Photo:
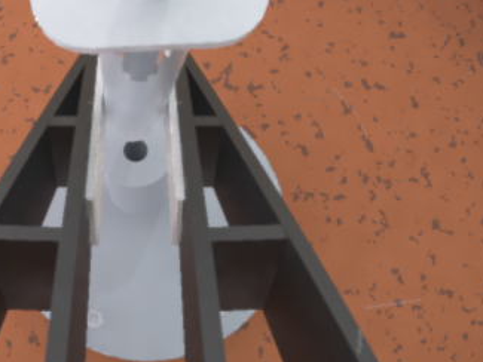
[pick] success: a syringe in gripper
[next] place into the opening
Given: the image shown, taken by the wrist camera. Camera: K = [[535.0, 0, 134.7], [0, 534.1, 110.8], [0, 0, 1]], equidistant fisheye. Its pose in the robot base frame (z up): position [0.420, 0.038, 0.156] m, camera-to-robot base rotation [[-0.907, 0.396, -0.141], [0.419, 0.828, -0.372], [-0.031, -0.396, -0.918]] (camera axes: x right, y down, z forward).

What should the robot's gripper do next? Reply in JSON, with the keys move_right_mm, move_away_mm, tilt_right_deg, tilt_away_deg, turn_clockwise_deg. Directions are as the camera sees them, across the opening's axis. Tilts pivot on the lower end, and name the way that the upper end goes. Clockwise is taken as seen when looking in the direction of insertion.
{"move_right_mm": 0.6, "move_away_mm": -2.4, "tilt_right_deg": -2, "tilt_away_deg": 12, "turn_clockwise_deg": 0}

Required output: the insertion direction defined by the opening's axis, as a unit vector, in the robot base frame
[0.00, 0.00, -1.00]

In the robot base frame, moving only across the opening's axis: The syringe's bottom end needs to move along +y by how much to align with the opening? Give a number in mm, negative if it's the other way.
+2.4

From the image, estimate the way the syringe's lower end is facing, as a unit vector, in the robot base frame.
[-0.04, -0.21, -0.98]

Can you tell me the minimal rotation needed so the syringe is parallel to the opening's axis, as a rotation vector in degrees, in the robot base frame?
[12, -2, 0]
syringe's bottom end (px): (131, 133)
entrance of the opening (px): (135, 150)
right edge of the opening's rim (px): (147, 149)
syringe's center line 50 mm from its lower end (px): (139, 70)
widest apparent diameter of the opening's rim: 25 px
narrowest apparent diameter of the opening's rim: 23 px
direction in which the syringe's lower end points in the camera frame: [-0.03, 0.20, 0.98]
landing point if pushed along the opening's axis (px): (131, 140)
